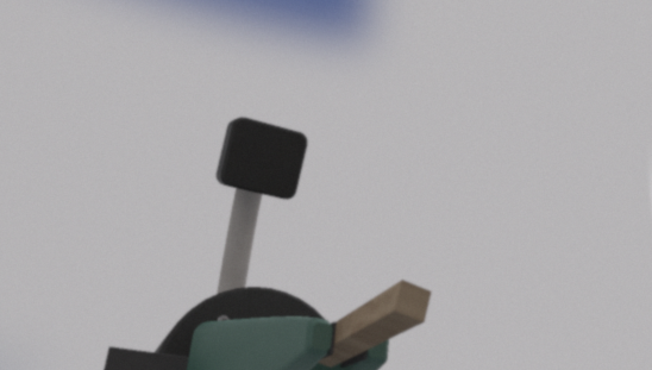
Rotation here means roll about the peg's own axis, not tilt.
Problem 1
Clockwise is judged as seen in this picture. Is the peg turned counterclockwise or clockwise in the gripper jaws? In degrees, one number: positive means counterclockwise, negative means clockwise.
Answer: -11
